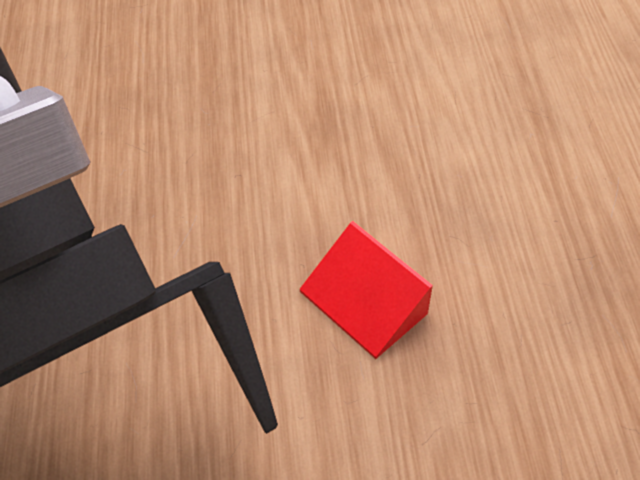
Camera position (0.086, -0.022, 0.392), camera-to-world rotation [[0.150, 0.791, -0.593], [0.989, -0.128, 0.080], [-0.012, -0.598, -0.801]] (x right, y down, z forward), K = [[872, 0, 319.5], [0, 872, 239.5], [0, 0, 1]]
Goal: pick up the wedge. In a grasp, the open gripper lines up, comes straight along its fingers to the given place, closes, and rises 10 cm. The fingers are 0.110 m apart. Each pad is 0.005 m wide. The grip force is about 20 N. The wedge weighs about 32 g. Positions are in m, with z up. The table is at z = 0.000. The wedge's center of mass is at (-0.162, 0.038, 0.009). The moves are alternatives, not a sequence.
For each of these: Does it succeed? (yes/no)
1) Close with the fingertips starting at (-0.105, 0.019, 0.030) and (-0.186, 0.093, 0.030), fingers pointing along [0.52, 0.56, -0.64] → no
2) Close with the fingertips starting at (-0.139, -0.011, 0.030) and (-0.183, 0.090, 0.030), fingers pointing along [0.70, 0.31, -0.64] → no
